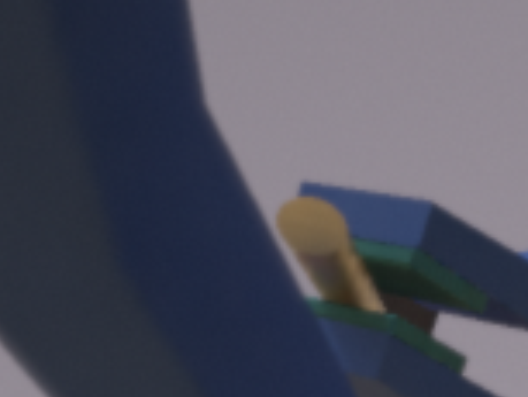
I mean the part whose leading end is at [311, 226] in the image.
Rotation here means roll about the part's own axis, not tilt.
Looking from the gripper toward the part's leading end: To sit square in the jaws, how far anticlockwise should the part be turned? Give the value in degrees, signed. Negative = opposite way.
3
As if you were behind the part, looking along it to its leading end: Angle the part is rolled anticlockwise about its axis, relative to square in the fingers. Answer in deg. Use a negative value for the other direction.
-3
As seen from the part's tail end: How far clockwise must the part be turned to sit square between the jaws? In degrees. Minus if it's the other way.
-3
